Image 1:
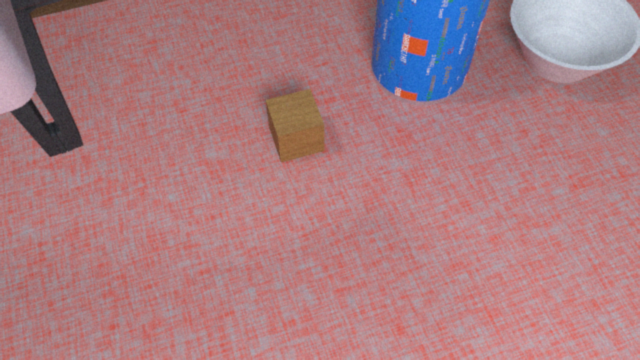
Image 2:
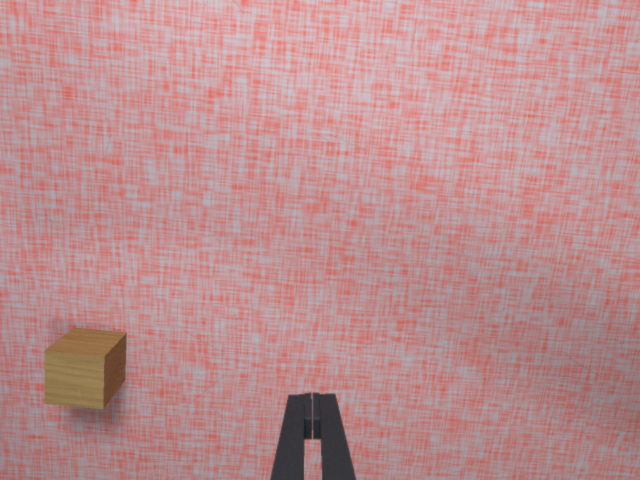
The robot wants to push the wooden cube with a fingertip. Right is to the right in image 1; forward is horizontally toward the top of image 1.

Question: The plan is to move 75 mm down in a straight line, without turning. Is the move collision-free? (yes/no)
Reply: yes
